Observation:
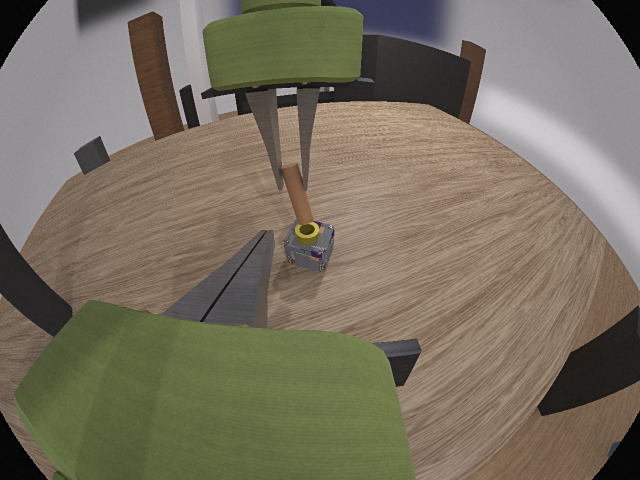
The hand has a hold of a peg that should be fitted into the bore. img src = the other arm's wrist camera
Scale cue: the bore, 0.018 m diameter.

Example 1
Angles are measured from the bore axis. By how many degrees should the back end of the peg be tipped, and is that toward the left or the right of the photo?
12°, toward the right.

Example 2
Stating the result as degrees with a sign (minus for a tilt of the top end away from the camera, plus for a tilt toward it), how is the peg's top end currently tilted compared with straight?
-17°

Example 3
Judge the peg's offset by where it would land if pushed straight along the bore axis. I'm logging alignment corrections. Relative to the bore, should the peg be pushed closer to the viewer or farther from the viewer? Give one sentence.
It should be pushed farther from the viewer.
